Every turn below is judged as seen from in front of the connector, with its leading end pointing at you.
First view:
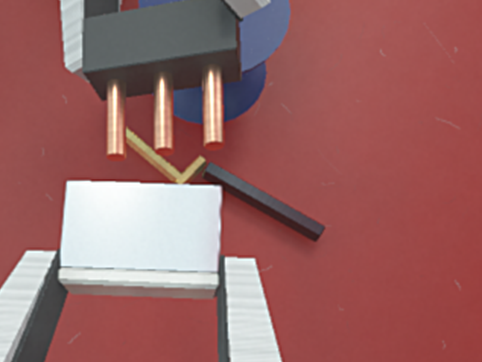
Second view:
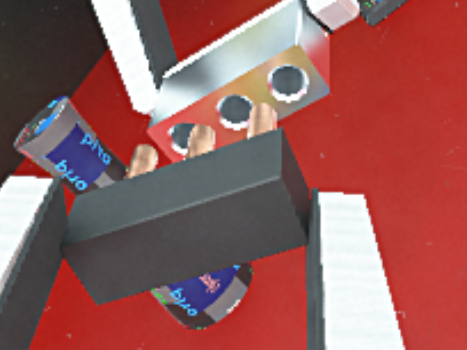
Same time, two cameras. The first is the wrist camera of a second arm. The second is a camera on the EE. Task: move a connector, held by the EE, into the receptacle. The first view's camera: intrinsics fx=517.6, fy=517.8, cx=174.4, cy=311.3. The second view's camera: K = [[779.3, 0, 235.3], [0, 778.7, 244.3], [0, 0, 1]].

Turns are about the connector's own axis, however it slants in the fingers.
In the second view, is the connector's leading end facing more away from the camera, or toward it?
away

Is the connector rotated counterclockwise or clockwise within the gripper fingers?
clockwise

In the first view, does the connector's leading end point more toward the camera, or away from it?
toward
